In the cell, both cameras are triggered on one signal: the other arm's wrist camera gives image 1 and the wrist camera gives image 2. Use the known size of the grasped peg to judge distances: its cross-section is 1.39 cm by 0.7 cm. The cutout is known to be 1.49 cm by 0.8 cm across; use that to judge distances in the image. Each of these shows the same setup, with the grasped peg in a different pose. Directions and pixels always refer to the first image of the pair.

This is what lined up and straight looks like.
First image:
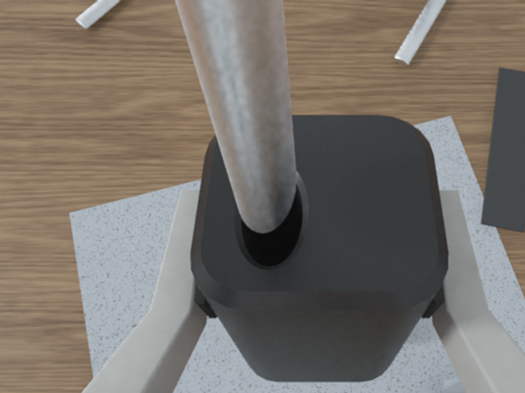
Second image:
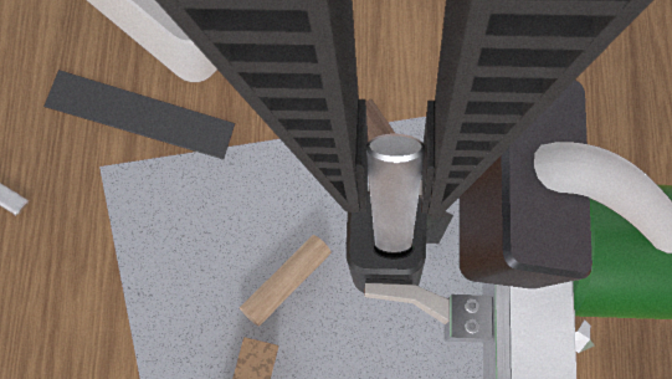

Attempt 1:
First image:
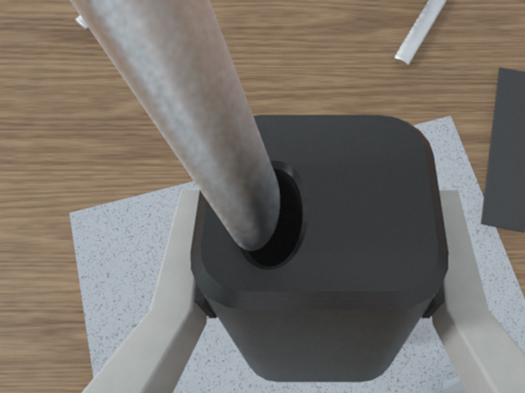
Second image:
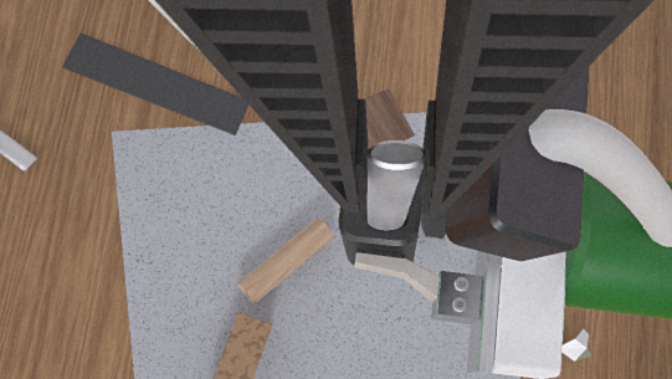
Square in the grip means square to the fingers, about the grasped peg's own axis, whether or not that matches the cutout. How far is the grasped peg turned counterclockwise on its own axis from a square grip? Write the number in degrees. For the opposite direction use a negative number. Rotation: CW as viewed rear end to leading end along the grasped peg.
0
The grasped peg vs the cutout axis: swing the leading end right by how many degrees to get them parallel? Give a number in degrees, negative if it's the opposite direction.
-7
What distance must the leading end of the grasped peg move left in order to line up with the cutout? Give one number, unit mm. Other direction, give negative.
-2
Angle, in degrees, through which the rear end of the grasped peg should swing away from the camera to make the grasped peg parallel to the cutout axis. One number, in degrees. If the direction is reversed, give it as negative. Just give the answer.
1
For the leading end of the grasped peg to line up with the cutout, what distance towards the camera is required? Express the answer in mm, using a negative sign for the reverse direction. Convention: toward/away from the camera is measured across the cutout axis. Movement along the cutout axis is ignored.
1
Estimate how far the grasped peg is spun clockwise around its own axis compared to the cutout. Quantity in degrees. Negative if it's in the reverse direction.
-5

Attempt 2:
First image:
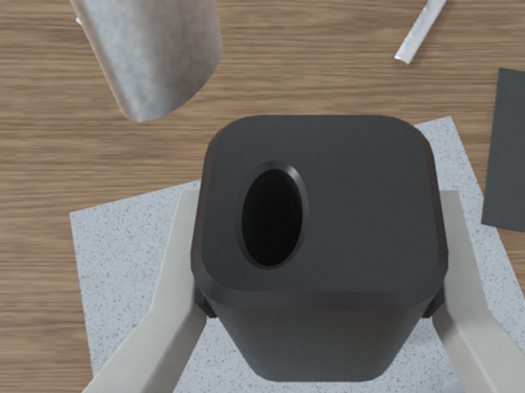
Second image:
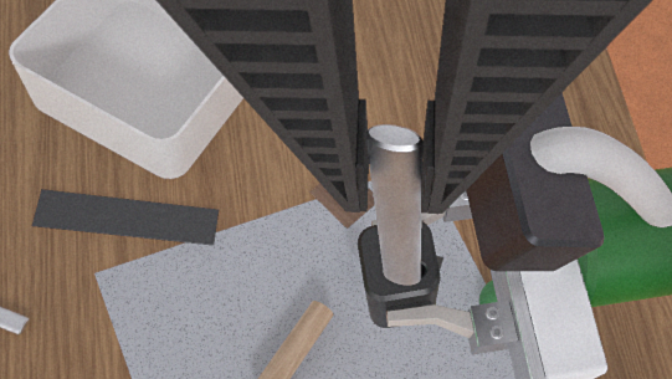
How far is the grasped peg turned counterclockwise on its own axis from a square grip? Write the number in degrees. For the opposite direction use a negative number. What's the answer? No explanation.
-13
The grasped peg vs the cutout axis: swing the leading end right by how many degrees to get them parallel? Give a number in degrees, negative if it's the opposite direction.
3
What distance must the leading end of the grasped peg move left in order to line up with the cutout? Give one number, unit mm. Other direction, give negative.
-6
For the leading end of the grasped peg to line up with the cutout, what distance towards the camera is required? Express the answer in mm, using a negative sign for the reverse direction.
6
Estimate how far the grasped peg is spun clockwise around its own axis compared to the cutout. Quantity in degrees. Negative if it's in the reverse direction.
23
